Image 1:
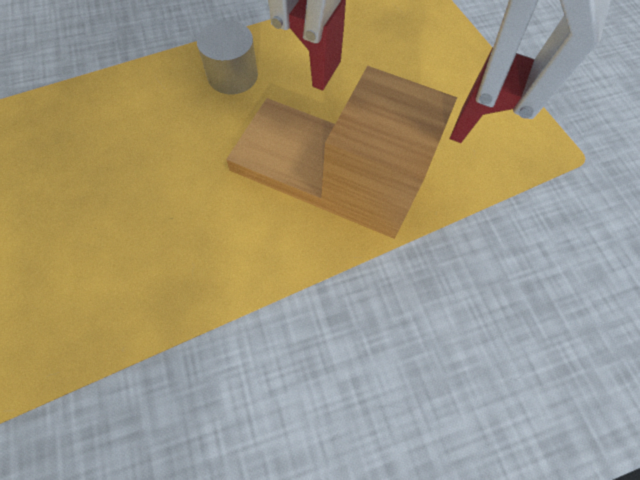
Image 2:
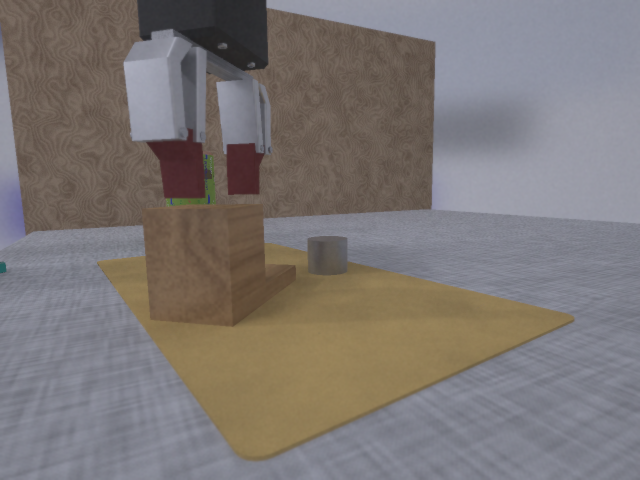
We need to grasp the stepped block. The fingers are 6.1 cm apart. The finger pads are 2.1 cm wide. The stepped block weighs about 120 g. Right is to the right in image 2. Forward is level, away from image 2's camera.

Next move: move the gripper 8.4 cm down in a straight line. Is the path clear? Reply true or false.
false
